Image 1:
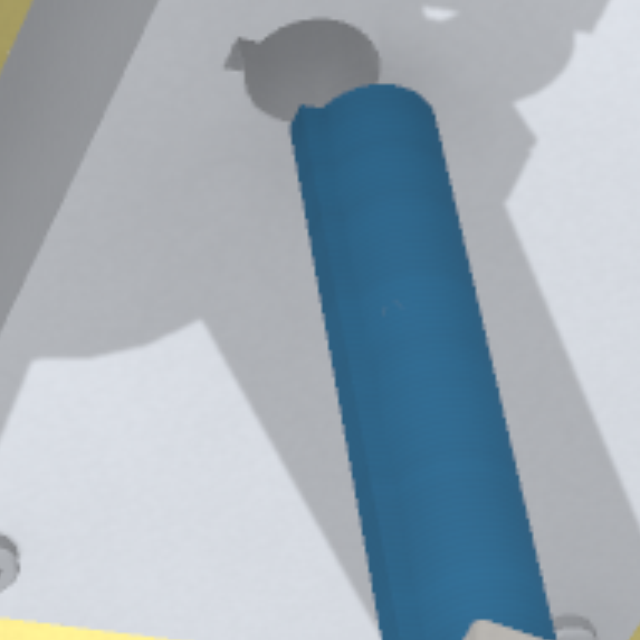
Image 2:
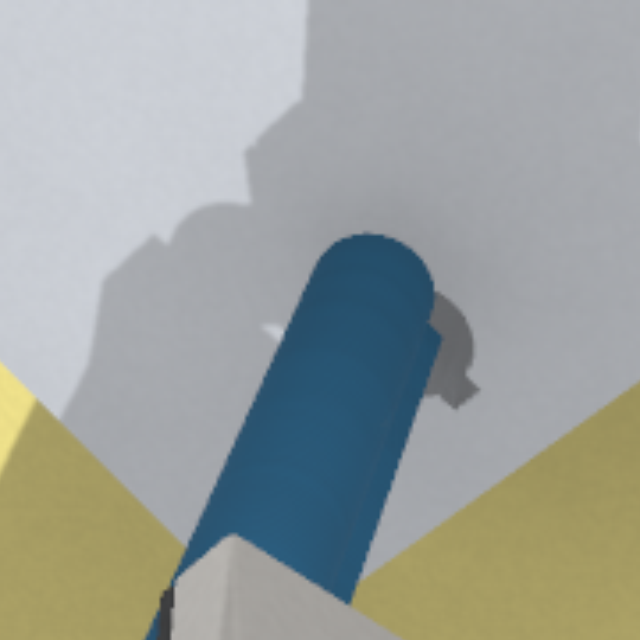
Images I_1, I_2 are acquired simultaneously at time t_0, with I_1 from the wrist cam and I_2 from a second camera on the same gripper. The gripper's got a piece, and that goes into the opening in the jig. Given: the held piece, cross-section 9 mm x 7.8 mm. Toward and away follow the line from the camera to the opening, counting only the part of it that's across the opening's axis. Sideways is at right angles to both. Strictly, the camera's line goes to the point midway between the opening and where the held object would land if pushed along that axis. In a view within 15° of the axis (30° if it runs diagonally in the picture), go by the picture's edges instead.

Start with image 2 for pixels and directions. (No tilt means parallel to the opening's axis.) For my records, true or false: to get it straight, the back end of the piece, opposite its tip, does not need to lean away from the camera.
False
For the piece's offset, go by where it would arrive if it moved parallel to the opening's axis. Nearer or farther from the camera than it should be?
nearer
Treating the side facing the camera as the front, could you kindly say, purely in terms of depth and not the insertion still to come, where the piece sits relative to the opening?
In front of it
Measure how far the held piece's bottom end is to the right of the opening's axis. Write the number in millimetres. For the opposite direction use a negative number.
-3
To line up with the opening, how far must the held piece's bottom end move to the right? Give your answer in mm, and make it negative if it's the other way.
3
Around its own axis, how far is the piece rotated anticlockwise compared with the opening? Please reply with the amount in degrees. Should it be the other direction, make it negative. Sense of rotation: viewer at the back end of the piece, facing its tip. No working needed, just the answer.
3
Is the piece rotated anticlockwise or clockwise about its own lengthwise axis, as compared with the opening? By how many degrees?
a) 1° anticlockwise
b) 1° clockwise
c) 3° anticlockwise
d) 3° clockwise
c
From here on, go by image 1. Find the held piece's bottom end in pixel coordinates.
(372,127)
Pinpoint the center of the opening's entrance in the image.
(312,73)
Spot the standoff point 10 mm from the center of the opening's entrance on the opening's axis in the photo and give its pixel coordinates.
(338,181)
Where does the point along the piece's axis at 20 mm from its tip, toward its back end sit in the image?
(424,373)
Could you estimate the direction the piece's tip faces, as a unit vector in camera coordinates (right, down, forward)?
[-0.23, -0.69, 0.69]
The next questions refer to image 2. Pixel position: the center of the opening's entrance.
(409,342)
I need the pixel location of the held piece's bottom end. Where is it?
(373,289)
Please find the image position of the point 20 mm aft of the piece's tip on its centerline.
(310,444)
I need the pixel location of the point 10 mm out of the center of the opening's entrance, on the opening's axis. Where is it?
(373,423)
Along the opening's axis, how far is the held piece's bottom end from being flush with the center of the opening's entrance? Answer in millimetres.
2 mm
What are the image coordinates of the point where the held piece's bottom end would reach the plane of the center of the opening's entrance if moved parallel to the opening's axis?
(379,276)
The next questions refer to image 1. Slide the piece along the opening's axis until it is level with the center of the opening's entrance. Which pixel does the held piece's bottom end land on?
(368,110)
